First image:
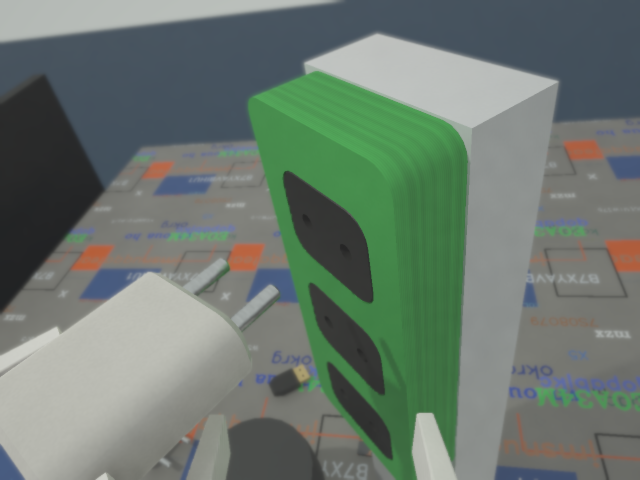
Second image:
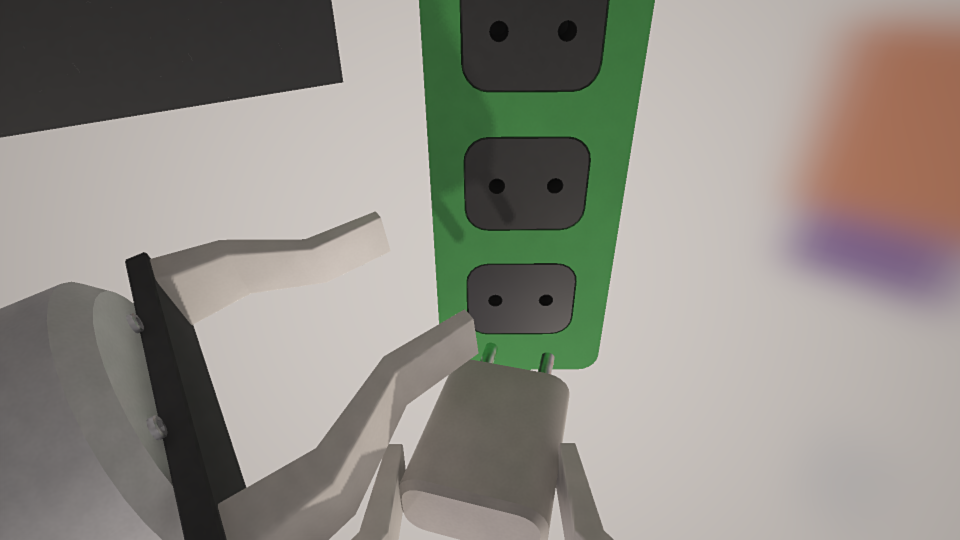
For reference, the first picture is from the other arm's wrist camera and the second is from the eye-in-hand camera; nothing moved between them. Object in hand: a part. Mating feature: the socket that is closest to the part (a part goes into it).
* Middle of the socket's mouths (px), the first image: (325,236)
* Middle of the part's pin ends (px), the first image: (249,276)
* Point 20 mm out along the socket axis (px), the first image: (265,270)
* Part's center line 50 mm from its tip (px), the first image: (75,421)
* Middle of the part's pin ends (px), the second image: (519,351)
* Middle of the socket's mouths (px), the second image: (520,300)
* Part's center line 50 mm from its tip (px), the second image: (481,482)
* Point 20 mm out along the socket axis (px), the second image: (525,334)
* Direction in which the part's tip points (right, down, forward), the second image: [0.26, -0.52, 0.81]
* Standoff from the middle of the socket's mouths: 25.4 mm
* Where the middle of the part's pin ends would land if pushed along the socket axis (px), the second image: (514,306)
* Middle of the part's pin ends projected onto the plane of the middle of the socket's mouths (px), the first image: (328,232)

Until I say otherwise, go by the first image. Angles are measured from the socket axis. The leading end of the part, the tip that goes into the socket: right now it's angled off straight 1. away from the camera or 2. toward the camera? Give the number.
1

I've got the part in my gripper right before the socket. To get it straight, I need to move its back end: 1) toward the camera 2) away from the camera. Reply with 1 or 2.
2

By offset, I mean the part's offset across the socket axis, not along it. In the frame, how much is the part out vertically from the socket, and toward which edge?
0.8 mm, toward the top edge

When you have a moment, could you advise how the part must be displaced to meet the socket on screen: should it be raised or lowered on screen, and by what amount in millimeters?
Lowered, 0.8 mm

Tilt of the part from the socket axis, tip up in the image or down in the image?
Up

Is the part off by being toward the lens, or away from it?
Toward the lens, 3.5 mm.

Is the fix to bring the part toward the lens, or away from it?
Away from the lens, 3.5 mm.
